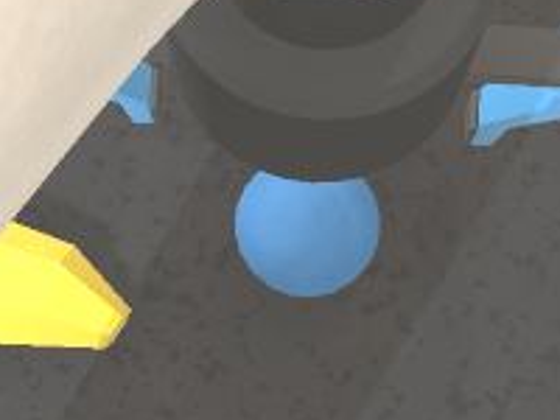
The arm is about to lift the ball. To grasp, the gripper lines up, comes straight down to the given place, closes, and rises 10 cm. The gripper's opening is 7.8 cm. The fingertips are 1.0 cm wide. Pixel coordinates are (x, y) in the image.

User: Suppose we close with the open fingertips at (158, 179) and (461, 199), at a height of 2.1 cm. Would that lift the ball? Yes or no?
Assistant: Yes
